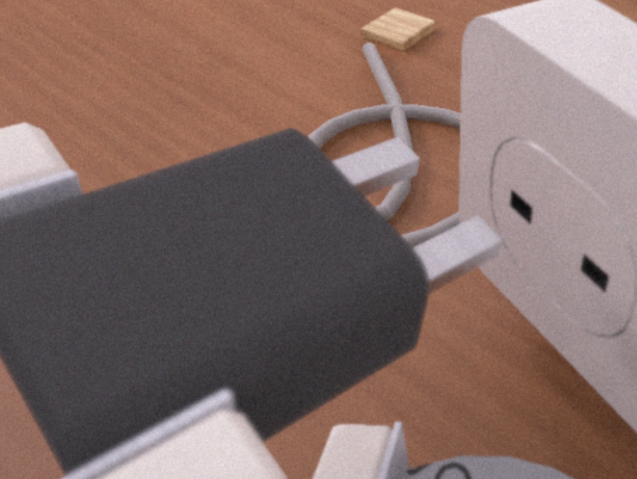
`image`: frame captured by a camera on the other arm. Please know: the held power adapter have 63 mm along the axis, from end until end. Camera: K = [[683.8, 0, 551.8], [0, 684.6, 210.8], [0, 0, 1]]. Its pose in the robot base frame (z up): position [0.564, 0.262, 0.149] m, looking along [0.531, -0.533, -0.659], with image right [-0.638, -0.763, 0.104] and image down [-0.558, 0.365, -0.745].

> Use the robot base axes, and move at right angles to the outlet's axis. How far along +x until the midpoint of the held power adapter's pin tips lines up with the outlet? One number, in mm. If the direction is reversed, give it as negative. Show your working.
Move toward the bottom of the picture ≈ 15.7 mm, along [-0.76, 0.00, -0.65]
Move to the far side ≈ 3.9 mm, along [0.65, 0.00, -0.76]
x: 15.7 × -0.76 + 3.9 × 0.65 = -9.4 mm
Final answer: -9.4

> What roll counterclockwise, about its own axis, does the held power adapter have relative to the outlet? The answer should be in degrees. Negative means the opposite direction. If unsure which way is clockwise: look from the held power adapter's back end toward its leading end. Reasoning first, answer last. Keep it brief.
Across its leading end, its midline runs from [399, 144] to [502, 246]
Matched to the outlet, that would run from [398, 154] to [504, 237]
So it's rolled about 9° clockwise
Final answer: -9

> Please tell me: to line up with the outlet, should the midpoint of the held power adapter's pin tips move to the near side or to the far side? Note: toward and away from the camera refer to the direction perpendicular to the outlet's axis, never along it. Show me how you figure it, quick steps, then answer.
Leading end at [448, 193], outlet at [556, 238]
Gap along the axis ≈ 18.4 mm
Pushed straight in, it lands at [531, 158]
Its miss has a component of 10.8 px to the near side
Scale that way ≈ 2.79 px/mm
Offset = 10.8 / 2.79 = 3.9 mm
Final answer: Far side

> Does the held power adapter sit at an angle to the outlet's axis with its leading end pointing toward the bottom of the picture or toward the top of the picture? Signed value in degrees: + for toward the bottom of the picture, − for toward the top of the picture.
-2

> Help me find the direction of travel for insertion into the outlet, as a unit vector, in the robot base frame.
[0.00, -1.00, 0.00]

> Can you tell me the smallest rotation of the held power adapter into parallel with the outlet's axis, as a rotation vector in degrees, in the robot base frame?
[-4, 0, -6]

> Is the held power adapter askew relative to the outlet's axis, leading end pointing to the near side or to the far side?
Far side

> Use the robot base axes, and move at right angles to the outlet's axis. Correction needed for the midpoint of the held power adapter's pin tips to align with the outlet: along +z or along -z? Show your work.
Move toward the bottom of the picture ≈ 15.7 mm, along [-0.76, 0.00, -0.65]
Move to the far side ≈ 3.9 mm, along [0.65, 0.00, -0.76]
z: 15.7 × -0.65 + 3.9 × -0.76 = -13.2 mm
Final answer: -z

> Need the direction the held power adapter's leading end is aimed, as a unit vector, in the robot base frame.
[0.11, -0.99, -0.07]
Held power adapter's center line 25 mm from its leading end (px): [318, 252]
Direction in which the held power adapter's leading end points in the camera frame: [0.68, -0.37, 0.63]
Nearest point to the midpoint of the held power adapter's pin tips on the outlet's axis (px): [477, 278]
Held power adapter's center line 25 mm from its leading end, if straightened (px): [310, 250]
